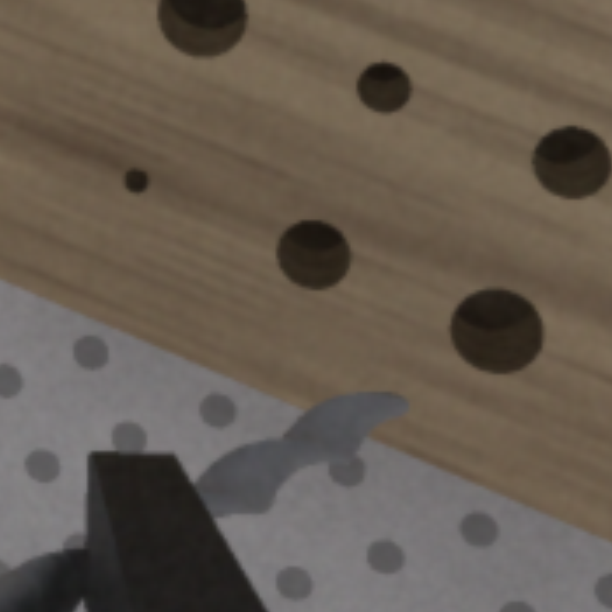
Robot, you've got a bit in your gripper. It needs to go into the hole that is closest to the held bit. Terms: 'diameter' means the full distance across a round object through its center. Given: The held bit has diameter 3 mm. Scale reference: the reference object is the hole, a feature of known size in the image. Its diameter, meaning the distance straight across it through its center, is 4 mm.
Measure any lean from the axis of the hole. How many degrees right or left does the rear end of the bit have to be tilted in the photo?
31° right.
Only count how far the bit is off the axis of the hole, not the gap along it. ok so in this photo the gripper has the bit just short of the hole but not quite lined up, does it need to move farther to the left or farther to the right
farther to the right
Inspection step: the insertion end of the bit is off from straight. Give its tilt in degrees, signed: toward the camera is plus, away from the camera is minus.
-5°
